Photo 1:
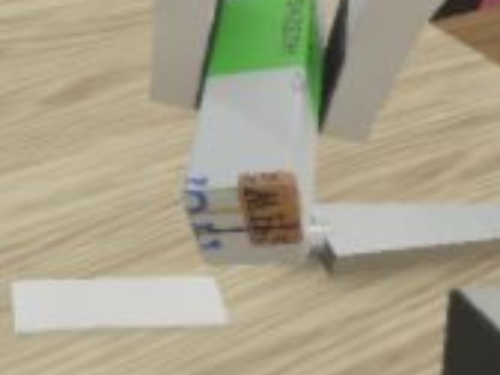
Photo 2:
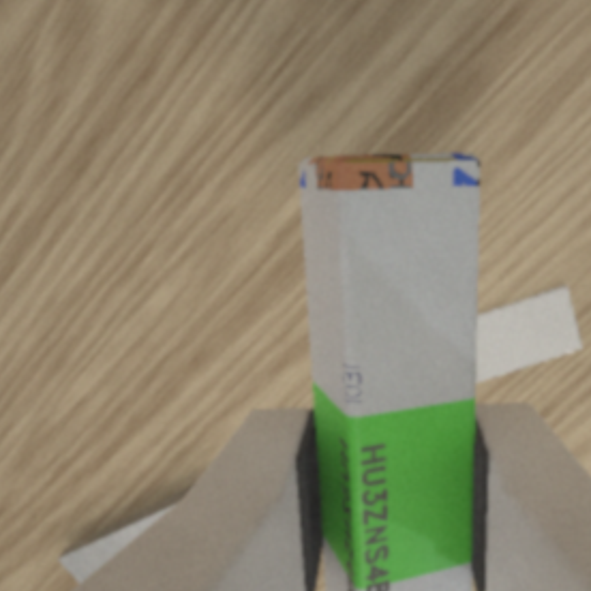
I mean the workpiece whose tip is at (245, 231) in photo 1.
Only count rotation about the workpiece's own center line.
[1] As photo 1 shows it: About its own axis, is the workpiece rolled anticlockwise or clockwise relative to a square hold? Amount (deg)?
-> Anticlockwise, 22°

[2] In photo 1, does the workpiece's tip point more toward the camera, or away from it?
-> Toward

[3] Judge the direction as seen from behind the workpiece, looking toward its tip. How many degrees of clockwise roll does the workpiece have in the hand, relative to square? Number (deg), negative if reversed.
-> 22

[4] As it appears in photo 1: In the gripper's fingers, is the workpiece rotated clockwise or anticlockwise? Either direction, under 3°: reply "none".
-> Anticlockwise

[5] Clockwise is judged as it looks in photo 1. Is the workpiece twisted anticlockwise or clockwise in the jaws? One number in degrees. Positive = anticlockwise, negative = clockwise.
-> 22
